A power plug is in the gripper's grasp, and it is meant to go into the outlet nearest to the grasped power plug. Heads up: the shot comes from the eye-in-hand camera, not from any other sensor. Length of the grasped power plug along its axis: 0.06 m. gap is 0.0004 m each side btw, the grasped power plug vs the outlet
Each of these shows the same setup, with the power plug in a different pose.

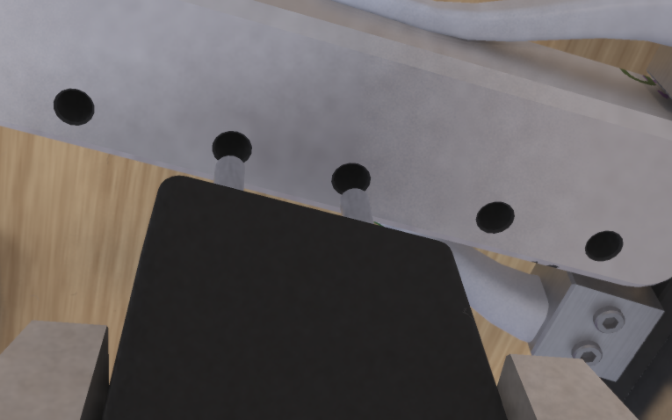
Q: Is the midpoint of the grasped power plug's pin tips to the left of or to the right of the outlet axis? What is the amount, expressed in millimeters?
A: 0 mm
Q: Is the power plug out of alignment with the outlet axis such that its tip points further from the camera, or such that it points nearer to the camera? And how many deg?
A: 0°
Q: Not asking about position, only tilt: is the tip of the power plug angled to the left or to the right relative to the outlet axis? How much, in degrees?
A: 0°
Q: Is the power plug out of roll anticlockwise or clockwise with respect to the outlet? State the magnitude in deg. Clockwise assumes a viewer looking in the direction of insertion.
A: 0°
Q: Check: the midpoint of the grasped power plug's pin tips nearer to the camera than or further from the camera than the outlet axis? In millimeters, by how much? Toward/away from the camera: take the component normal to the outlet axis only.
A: 0 mm
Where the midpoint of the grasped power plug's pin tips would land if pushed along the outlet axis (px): (292, 164)

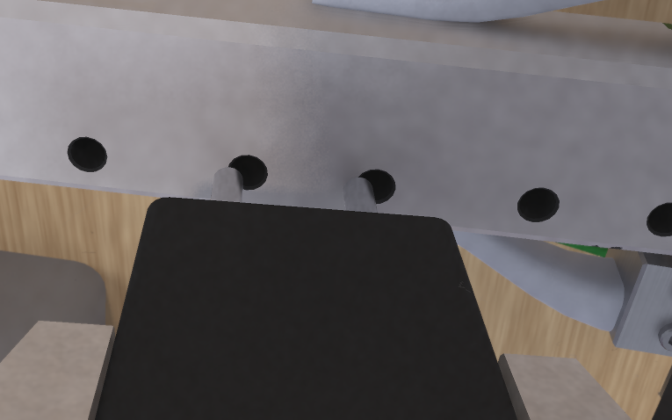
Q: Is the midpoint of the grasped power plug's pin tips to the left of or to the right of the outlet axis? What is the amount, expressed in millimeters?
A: Left, 3 mm
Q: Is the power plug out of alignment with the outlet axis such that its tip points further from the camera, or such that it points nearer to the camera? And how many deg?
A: 0°
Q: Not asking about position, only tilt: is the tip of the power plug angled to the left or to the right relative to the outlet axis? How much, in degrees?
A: Left, 4°
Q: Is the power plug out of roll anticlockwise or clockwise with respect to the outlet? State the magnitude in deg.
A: 0°
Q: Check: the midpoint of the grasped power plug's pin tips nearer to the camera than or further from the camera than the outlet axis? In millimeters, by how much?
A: 0 mm
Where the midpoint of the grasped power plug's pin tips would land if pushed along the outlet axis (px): (293, 177)

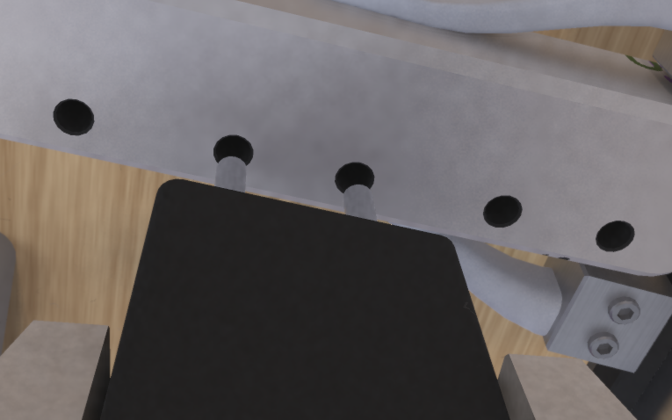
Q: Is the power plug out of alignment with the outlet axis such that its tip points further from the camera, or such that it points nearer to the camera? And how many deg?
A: 0°
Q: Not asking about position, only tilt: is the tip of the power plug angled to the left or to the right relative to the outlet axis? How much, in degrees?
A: 0°
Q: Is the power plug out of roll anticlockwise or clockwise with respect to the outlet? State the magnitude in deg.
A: 0°
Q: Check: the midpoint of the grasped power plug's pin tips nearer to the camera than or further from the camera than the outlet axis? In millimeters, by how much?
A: 0 mm
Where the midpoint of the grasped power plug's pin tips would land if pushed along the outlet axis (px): (294, 165)

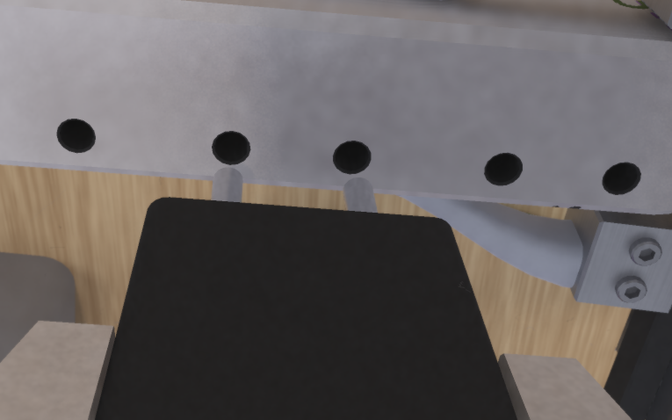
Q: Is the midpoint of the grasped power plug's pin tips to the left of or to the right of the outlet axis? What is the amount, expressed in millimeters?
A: 0 mm
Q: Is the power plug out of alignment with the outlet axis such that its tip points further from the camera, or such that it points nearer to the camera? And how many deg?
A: 0°
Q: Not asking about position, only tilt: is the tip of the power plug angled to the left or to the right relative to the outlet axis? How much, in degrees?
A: 0°
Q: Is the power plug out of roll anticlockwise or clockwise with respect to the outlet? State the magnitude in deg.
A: 0°
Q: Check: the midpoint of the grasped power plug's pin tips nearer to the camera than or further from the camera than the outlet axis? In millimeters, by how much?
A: 0 mm
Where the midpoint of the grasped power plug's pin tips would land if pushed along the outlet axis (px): (291, 152)

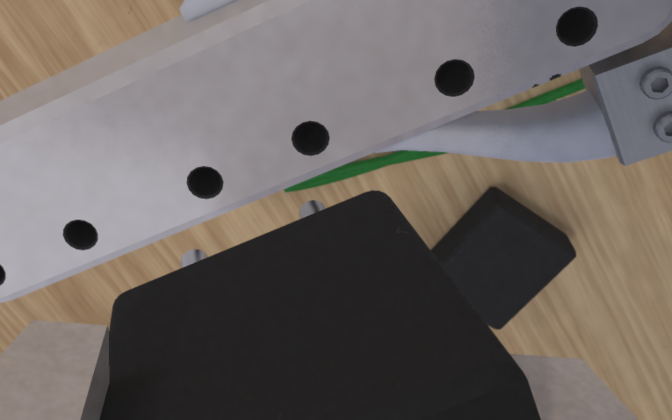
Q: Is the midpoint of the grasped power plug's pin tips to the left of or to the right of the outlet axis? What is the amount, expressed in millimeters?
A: Right, 1 mm
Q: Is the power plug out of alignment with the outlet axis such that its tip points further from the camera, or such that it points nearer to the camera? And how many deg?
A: Further, 9°
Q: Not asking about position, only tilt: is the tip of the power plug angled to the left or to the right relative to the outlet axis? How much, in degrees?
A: Left, 8°
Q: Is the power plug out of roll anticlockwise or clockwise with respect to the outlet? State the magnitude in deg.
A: Clockwise, 4°
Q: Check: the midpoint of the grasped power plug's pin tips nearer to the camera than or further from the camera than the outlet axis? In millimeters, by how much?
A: Further, 6 mm
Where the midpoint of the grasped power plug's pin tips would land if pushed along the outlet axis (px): (258, 194)

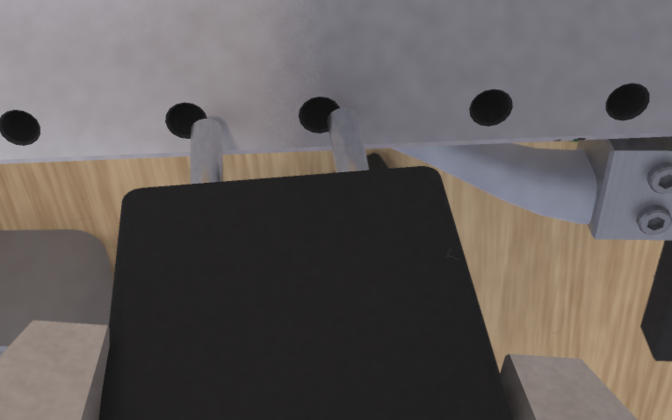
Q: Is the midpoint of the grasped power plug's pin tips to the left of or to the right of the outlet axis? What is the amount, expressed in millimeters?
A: Right, 3 mm
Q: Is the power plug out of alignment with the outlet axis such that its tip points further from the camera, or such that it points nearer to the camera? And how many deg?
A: Nearer, 10°
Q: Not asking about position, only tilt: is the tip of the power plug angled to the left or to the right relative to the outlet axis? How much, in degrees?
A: Left, 3°
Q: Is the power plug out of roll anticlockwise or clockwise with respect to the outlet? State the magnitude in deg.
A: Anticlockwise, 1°
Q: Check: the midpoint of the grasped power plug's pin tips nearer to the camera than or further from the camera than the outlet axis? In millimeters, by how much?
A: Nearer, 1 mm
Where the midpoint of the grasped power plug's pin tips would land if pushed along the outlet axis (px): (274, 114)

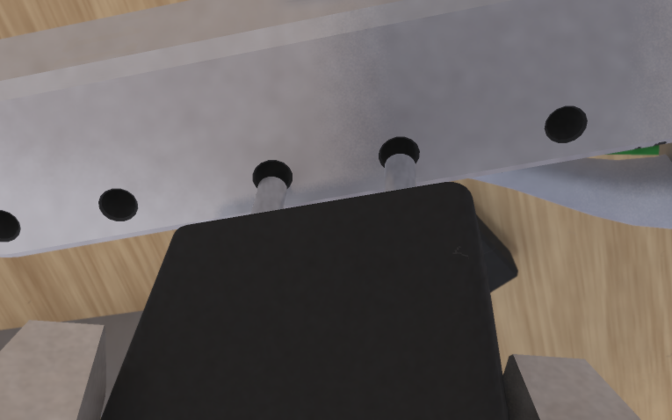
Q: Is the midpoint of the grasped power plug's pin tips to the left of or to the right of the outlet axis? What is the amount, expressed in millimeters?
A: 0 mm
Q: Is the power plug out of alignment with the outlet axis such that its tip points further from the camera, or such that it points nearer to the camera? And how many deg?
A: Nearer, 1°
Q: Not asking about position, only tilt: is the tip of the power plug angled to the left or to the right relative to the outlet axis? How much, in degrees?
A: Right, 8°
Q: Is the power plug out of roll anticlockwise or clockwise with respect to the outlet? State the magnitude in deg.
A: Anticlockwise, 4°
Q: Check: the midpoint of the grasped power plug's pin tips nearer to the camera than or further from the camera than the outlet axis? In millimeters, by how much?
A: 0 mm
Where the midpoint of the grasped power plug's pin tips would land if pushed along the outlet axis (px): (333, 166)

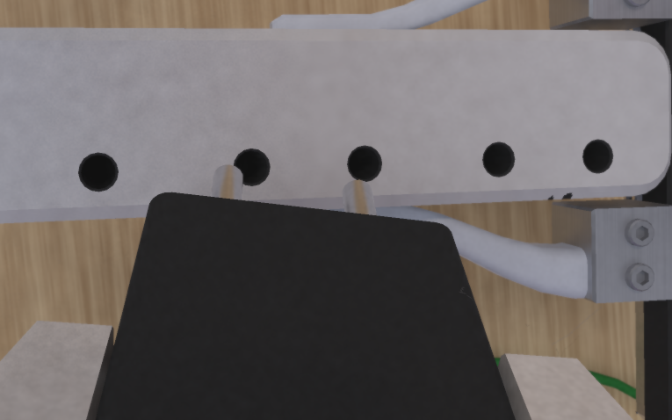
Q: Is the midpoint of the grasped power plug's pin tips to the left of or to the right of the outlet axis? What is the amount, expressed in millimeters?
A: Left, 6 mm
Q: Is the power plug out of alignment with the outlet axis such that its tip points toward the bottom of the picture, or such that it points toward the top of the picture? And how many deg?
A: Up, 28°
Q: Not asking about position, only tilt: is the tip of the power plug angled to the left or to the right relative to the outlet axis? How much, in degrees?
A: Right, 11°
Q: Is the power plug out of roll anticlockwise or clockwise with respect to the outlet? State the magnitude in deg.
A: Clockwise, 6°
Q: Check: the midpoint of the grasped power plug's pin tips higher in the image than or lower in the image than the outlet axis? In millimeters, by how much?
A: Lower, 2 mm
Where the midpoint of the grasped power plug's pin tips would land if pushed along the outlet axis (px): (274, 179)
